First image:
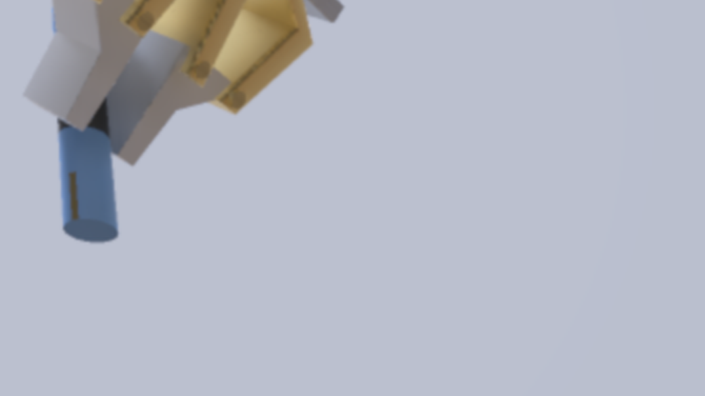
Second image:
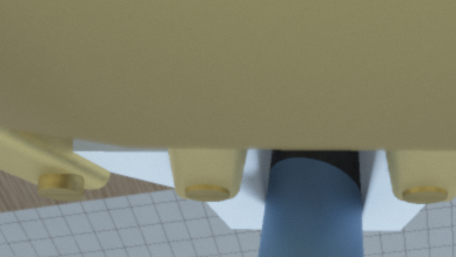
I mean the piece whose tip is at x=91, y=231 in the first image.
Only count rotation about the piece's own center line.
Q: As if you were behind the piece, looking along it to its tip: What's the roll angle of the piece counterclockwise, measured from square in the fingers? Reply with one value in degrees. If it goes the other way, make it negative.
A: -24
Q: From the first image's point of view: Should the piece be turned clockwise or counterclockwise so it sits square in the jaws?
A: Clockwise
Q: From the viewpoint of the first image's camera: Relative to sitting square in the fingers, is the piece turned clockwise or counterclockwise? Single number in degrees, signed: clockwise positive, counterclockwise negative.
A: -24
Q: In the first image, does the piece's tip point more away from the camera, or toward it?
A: Toward
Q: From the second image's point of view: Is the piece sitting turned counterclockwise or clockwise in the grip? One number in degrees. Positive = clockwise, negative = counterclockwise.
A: 24
